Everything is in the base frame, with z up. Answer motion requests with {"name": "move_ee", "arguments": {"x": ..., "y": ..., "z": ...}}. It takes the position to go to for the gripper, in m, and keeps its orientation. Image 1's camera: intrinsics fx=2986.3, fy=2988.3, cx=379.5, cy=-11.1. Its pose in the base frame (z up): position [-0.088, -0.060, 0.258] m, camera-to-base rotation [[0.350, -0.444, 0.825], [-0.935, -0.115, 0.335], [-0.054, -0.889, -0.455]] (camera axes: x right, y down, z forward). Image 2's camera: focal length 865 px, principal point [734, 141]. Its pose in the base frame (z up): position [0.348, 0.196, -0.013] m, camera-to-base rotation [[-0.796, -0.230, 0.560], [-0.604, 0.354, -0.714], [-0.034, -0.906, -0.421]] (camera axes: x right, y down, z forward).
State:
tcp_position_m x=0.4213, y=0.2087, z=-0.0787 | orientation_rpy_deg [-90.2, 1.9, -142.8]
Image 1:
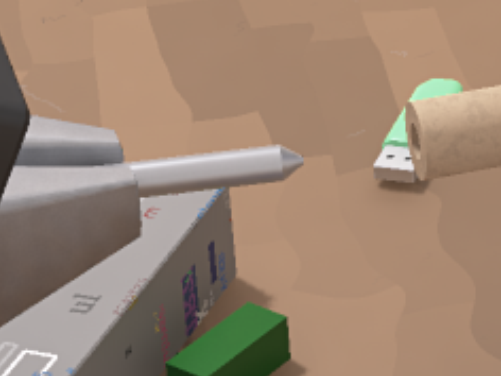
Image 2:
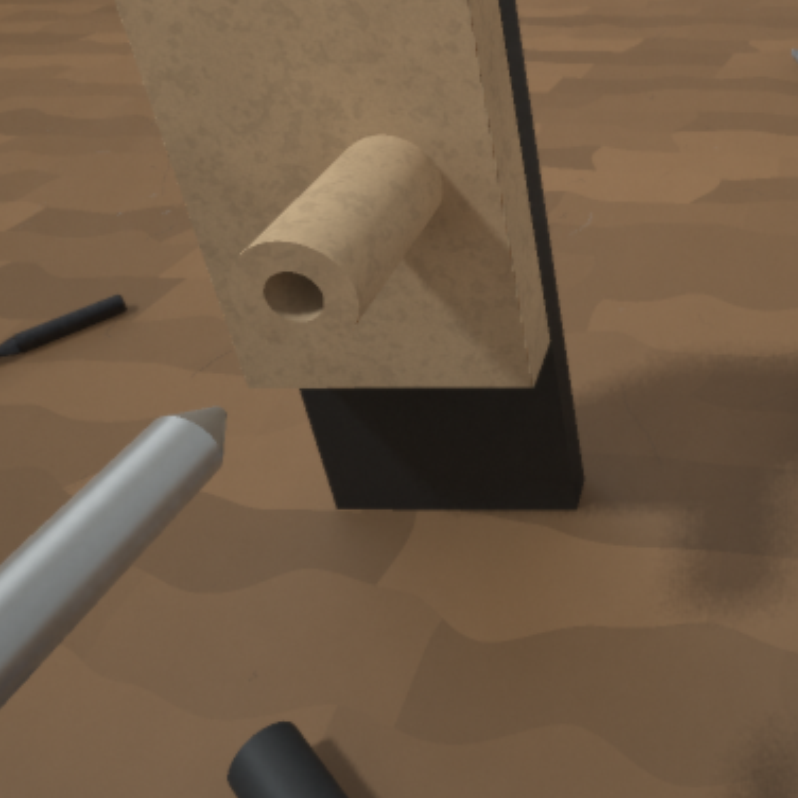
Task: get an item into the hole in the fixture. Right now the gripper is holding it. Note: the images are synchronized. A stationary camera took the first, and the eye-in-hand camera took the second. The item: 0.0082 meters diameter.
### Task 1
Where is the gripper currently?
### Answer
x=0.4213, y=0.2087, z=-0.0787
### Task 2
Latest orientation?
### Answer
[-90.2, 1.9, -142.8]
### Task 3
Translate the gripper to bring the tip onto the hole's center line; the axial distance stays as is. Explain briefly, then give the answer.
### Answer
Now at x=0.4213, y=0.2087, z=-0.0787
Move by x=0.0056, y=0.0040, z=-0.0043
x: 0.4213 + 0.0056 = 0.4269
y: 0.2087 + 0.0040 = 0.2127
z: -0.0787 - 0.0043 = -0.0830
Answer: {"name": "move_ee", "arguments": {"x": 0.4269, "y": 0.2127, "z": -0.0830}}
